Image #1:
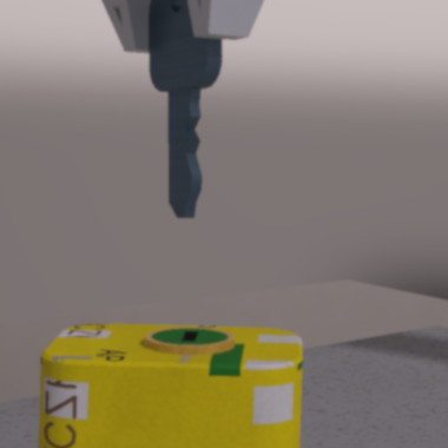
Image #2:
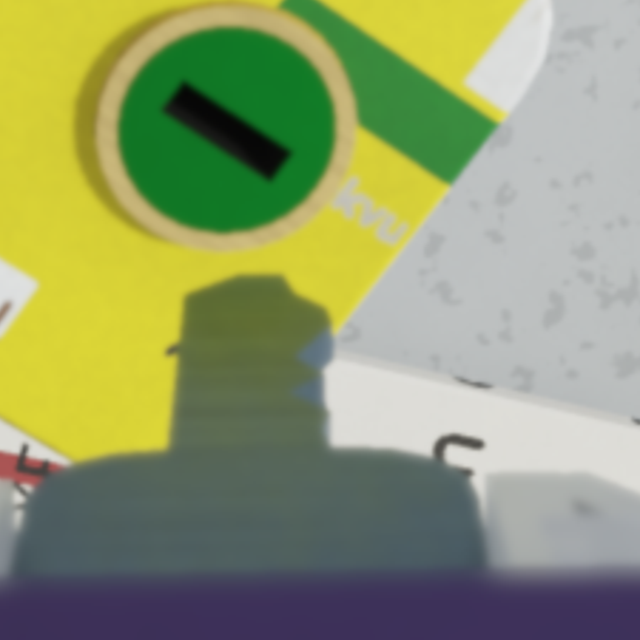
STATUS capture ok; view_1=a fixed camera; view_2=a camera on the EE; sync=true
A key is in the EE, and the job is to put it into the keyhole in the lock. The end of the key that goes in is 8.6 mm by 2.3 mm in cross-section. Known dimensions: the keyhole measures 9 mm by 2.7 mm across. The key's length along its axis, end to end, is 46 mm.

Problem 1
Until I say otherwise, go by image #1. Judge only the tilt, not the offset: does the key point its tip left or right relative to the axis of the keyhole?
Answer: right
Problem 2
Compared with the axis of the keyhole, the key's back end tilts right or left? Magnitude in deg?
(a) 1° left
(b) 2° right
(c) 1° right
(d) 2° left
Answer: d
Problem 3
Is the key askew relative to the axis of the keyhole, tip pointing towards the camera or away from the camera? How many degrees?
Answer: 5° towards
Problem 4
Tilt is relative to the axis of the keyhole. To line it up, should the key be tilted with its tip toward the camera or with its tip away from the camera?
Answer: Tilt it 5° with its tip away from the camera.
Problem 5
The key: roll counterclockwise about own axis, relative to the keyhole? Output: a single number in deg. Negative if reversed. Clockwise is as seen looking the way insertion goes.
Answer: 37
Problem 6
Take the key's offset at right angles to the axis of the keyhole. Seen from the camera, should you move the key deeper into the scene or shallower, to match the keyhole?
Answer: Deeper
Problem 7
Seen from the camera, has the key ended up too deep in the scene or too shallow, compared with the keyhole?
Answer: Too shallow
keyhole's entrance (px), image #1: (190, 336)
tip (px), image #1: (185, 218)
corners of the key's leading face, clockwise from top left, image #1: (177, 218), (187, 217), (194, 217), (184, 218)
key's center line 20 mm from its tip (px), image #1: (184, 113)
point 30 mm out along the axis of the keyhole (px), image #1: (195, 180)
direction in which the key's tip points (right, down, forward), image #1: [0.02, 1.00, -0.08]
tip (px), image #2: (260, 291)
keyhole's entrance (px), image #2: (227, 131)
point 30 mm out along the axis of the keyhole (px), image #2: (268, 309)
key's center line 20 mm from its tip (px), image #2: (255, 438)
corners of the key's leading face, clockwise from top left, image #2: (237, 273), (282, 272), (283, 309), (238, 309)
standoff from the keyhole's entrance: 22.9 mm
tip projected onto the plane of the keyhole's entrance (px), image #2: (230, 158)
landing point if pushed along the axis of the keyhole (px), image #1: (181, 337)
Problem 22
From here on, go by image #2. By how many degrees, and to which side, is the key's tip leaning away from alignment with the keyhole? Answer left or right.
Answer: 5 degrees, right
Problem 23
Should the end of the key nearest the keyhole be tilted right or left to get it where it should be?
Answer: left
